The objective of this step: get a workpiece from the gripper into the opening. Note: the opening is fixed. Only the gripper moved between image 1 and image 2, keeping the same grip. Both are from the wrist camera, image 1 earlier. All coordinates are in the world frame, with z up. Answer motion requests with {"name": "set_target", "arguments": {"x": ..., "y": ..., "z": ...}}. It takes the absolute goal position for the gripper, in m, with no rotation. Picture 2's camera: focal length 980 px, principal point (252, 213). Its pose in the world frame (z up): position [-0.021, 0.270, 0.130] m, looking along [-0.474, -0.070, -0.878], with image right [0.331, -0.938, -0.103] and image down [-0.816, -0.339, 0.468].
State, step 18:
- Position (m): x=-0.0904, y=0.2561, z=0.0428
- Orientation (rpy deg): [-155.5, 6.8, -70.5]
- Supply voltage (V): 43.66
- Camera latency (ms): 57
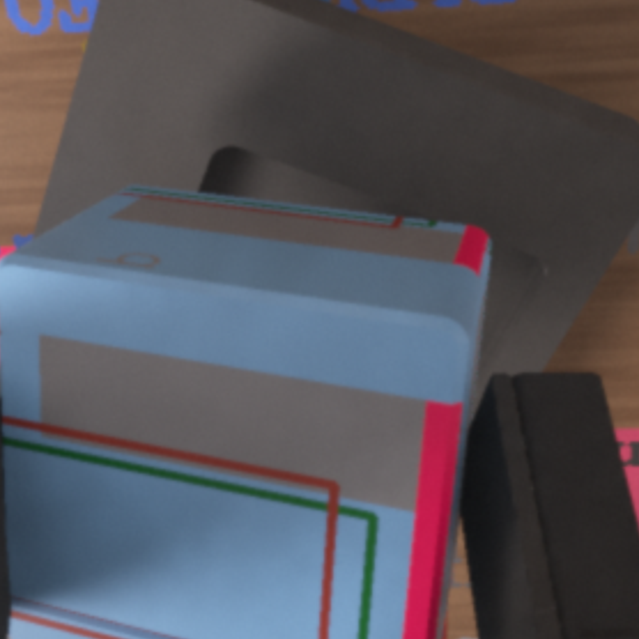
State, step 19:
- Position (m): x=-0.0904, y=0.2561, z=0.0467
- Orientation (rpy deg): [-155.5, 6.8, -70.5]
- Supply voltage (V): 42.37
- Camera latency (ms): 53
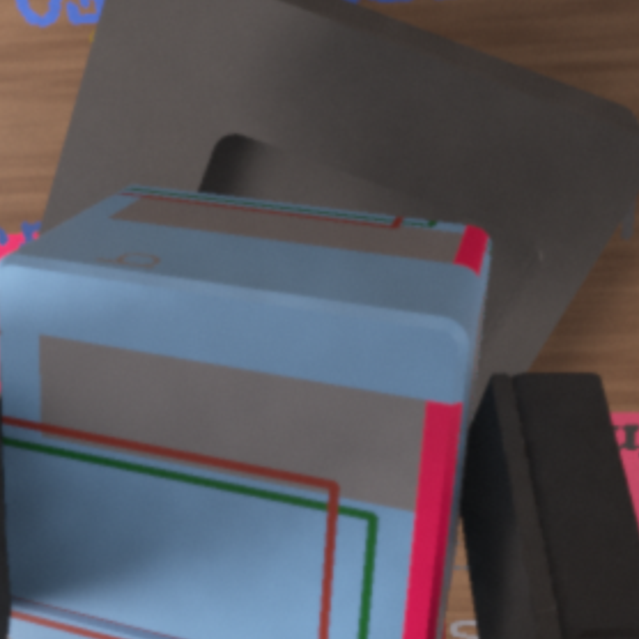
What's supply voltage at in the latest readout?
42.37 V

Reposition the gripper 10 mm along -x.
{"name": "set_target", "arguments": {"x": -0.1004, "y": 0.2561, "z": 0.0467}}

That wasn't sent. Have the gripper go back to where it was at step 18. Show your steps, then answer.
Now at x=-0.0904, y=0.2561, z=0.0467
Move by x=0.0000, y=0.0000, z=-0.0039
x: -0.0904 + 0.0000 = -0.0904
y: 0.2561 + 0.0000 = 0.2561
z: 0.0467 - 0.0039 = 0.0428
So: {"name": "set_target", "arguments": {"x": -0.0904, "y": 0.2561, "z": 0.0428}}
